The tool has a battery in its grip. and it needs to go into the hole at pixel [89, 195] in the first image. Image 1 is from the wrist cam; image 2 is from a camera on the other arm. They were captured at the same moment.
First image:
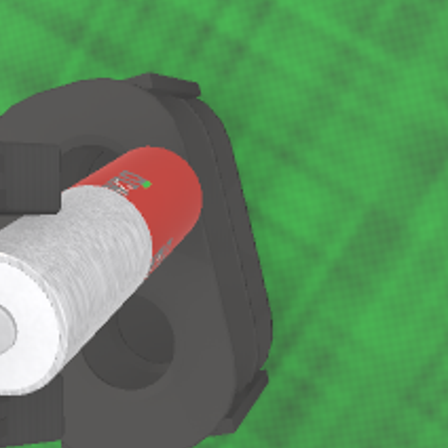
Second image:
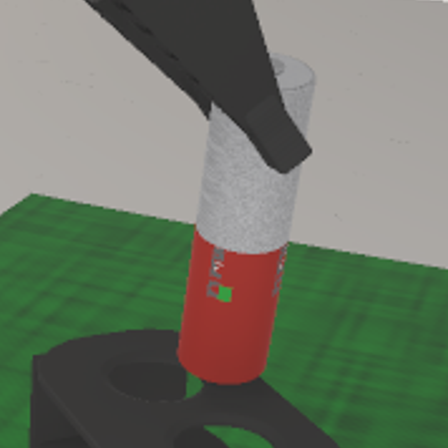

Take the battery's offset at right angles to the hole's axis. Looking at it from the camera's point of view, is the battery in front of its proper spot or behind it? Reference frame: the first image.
front
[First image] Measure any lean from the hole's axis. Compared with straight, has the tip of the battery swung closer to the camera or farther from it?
closer
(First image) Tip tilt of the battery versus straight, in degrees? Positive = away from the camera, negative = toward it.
-2°
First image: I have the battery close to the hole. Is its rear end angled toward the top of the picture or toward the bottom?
Bottom
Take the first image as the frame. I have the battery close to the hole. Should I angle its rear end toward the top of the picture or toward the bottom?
Top
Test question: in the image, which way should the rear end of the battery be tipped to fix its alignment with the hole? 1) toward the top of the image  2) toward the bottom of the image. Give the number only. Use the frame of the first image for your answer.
1
